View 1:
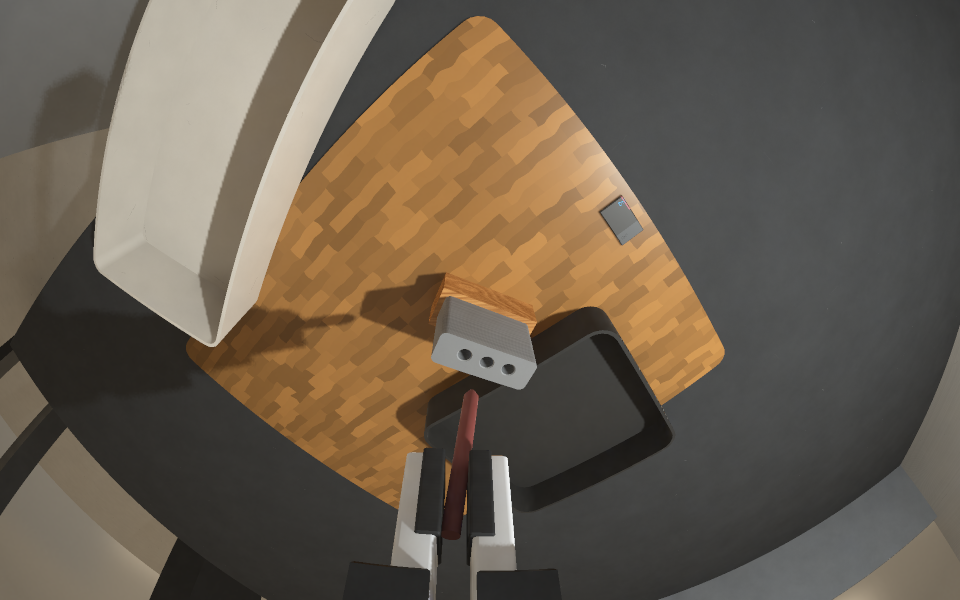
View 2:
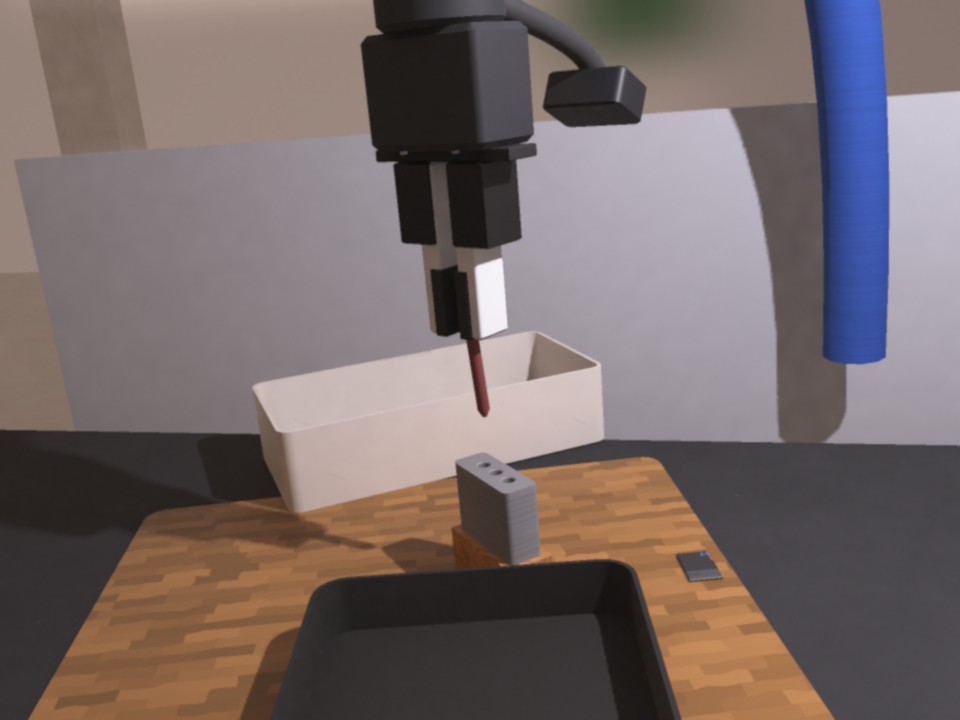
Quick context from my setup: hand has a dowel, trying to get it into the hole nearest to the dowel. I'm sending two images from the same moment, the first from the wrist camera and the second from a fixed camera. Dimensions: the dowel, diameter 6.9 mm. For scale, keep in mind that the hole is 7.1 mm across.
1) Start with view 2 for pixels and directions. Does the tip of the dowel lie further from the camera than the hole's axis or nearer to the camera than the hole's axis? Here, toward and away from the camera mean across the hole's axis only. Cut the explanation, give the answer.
Nearer
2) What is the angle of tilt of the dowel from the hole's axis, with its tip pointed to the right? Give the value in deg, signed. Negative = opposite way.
4.0
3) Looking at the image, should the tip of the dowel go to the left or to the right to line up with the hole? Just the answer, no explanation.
Left
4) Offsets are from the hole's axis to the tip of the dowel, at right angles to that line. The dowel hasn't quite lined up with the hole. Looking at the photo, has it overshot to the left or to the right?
It has overshot to the right.
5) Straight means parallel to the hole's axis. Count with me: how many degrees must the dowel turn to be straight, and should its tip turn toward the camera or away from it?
3.7 degrees, away from the camera.
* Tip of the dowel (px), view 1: [472, 391]
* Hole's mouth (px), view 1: [464, 355]
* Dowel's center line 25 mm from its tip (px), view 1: [466, 429]
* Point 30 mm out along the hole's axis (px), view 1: [463, 392]
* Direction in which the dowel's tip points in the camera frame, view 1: [0.09, -0.44, 0.89]
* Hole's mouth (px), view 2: [483, 464]
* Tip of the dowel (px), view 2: [484, 416]
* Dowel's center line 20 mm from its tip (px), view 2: [479, 381]
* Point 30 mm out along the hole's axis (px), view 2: [479, 413]
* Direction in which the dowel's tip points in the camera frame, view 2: [0.15, 0.96, 0.23]
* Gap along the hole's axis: 29.0 mm
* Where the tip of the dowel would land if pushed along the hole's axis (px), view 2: [489, 466]
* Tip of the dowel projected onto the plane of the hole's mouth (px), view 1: [472, 355]
